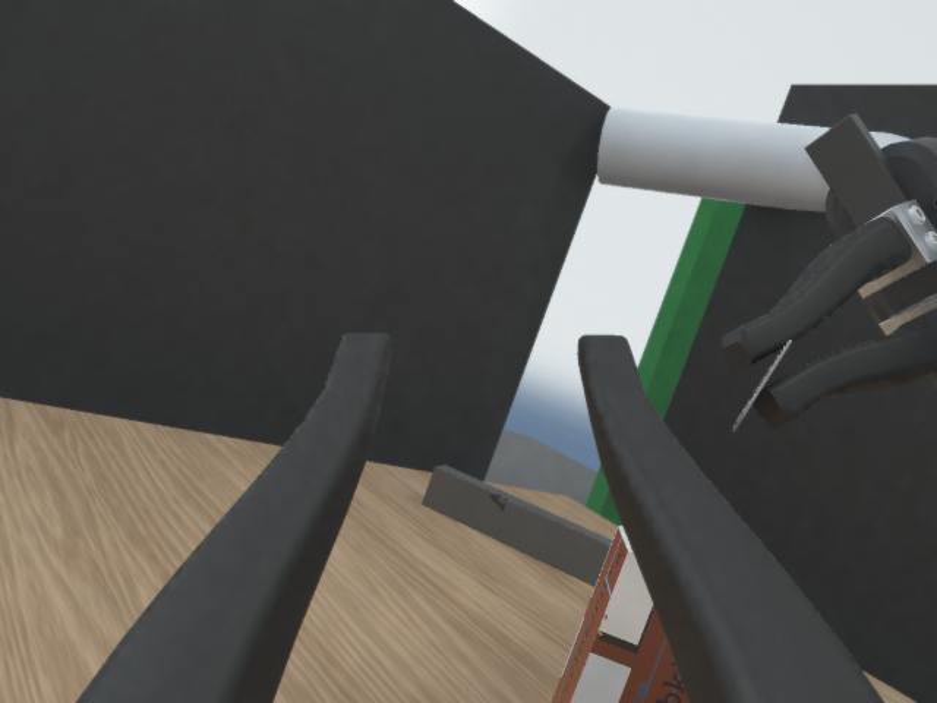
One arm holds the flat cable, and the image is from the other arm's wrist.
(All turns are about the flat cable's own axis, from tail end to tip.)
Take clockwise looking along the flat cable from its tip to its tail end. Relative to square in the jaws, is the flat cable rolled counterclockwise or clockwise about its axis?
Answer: counterclockwise

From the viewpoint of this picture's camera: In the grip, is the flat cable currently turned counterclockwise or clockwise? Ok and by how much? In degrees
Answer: counterclockwise, 30 deg

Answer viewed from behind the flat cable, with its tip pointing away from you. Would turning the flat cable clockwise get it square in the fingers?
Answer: no

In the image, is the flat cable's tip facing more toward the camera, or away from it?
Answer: toward

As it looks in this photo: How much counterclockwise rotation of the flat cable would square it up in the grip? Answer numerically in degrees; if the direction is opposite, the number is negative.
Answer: -30
